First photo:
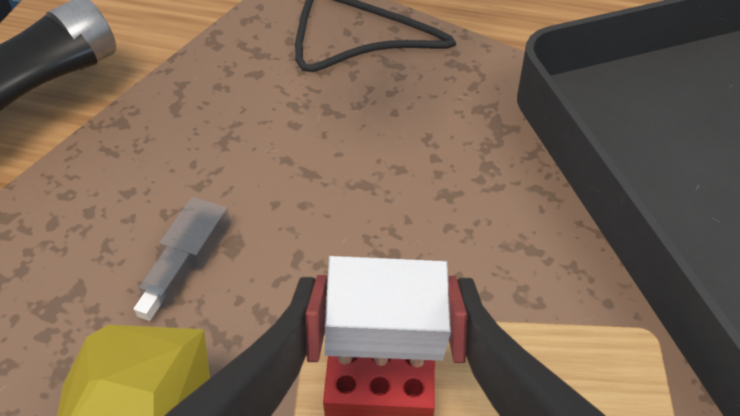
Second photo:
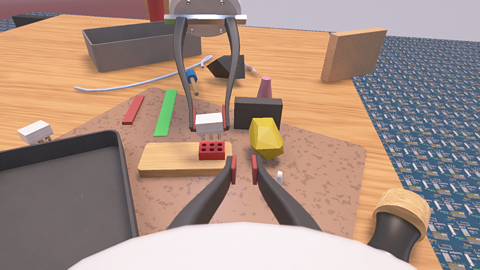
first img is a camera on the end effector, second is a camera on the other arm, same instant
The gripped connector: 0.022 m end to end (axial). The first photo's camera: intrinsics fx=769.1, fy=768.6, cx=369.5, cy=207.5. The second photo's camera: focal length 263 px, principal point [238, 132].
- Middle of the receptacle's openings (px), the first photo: [380, 369]
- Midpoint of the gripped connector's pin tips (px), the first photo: [381, 343]
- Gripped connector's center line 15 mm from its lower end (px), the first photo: [386, 308]
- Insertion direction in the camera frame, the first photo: [0.01, 0.64, 0.77]
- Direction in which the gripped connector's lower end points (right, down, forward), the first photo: [-0.06, 0.62, 0.78]
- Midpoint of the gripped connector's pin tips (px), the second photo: [211, 136]
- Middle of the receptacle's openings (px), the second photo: [211, 146]
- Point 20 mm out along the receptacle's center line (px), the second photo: [211, 130]
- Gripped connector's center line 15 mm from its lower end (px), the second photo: [209, 124]
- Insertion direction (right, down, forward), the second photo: [-0.03, 0.82, 0.58]
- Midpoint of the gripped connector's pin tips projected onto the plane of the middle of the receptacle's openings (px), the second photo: [211, 146]
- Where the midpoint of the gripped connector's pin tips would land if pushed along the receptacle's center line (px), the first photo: [381, 370]
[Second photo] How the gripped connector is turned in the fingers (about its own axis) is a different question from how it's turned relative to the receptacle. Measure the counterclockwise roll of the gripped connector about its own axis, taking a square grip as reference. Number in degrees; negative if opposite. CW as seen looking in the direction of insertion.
0.0
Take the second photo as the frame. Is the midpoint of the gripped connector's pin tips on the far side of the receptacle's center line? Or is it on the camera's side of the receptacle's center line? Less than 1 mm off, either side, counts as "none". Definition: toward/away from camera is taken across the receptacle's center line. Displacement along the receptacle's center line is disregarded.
none
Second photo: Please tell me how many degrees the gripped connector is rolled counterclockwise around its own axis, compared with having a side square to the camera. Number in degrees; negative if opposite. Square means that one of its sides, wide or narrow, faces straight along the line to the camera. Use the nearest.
-3.2
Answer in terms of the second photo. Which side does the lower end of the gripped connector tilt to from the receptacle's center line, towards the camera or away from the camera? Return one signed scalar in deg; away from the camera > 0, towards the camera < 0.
-1.0
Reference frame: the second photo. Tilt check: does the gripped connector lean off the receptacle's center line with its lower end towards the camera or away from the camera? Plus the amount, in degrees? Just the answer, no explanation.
1.0° towards
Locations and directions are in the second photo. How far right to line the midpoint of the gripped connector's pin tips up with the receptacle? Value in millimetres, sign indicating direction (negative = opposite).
0.2
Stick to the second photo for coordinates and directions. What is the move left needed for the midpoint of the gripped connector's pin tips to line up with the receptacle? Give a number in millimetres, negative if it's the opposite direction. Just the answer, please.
-0.2
